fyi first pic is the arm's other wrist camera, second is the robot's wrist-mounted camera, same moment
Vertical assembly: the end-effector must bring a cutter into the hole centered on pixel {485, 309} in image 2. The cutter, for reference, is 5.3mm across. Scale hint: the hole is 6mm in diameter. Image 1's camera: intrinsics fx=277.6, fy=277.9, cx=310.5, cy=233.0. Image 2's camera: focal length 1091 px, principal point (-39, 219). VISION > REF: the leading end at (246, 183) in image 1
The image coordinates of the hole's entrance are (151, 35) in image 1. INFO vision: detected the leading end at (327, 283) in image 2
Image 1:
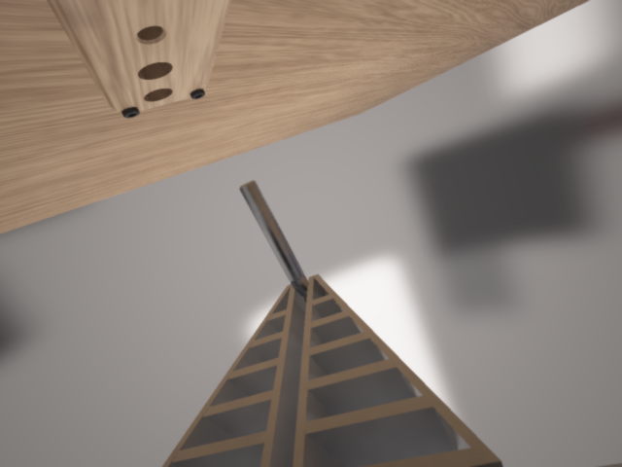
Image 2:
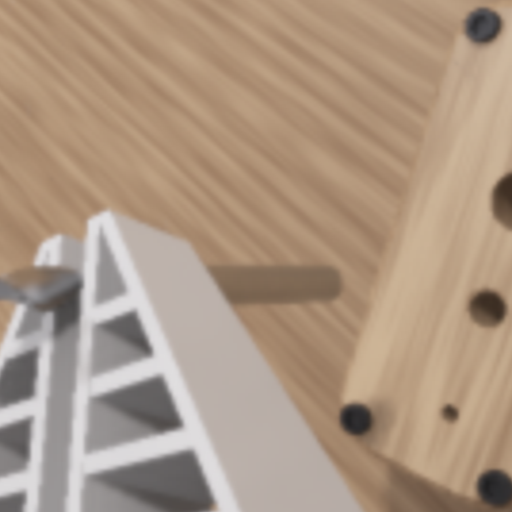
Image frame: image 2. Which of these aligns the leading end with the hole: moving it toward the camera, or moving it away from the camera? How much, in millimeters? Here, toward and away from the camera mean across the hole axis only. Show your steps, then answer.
Image 2: leading end at (327, 283), hole at (485, 309)
Image 1: leading end at (246, 183), hole at (151, 35)
Let g be the gap along the axis, d the offset away from image 2's camera, and s the offset downward in image 2
s ≈ -4.4 mm
In image 2 it looks 19.9 mm out along the axis: 0.39 g + 0.92 d + 0.03 s = 19.9
In image 1 it looks 37.1 mm out along the axis: 0.9 g - 0.08 d - 0.44 s = 37.1
Solving: g = 39.5 mm, d = 5.0 mm
=> 5.0 mm toward
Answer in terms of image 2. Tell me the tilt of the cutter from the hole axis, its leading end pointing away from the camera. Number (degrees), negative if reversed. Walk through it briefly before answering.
If it were straight, the cutter would be seen about 30° from end-on
It's seen about 33° from end-on
Its rear end leans 33 - 30 = 3° away from the camera, so its leading end points toward the camera
=> -3
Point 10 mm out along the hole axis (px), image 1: (173, 78)
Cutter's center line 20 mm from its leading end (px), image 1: (278, 243)
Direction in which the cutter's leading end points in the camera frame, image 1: [-0.43, -0.87, -0.24]
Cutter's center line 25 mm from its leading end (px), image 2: (215, 285)
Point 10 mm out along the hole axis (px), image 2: (457, 310)
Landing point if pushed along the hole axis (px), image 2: (454, 283)
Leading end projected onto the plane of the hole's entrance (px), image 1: (177, 36)
